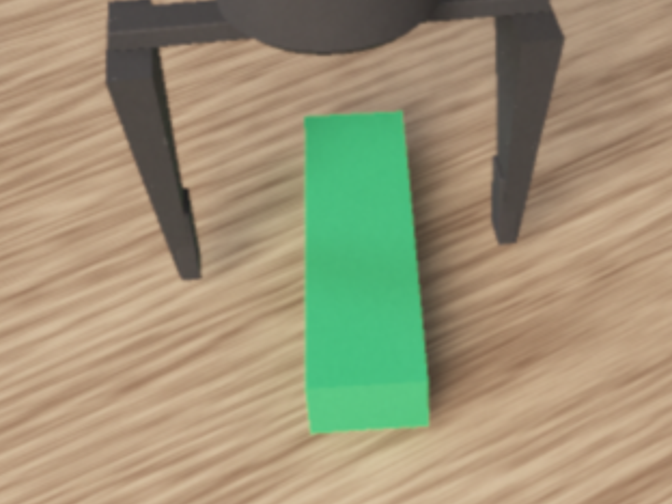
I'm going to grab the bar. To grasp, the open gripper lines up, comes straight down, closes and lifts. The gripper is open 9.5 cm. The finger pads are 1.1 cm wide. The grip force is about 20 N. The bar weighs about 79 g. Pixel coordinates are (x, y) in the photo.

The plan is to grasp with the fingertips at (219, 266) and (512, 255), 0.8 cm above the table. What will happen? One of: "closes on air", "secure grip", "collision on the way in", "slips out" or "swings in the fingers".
secure grip
